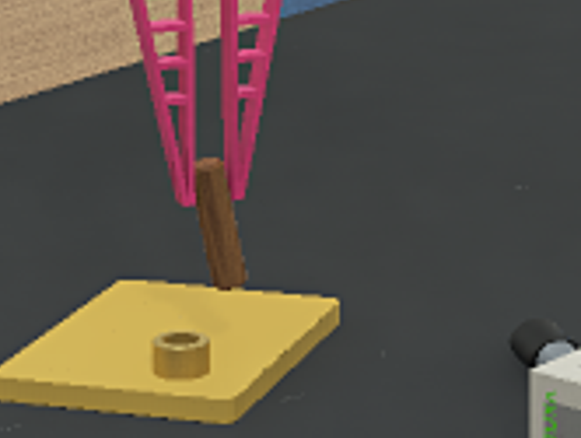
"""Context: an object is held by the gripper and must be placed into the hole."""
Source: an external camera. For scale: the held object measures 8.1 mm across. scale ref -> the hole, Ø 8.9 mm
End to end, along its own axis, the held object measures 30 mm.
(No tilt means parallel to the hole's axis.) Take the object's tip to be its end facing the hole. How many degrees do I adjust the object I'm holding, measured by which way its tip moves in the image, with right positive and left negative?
-10.2°

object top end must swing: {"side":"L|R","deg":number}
{"side":"R","deg":10.2}

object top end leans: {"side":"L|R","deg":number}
{"side":"L","deg":10.2}

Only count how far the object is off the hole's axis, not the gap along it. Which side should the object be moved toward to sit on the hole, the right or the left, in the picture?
left

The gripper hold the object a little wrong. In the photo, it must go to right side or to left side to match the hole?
Left side

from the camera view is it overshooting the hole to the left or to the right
to the right
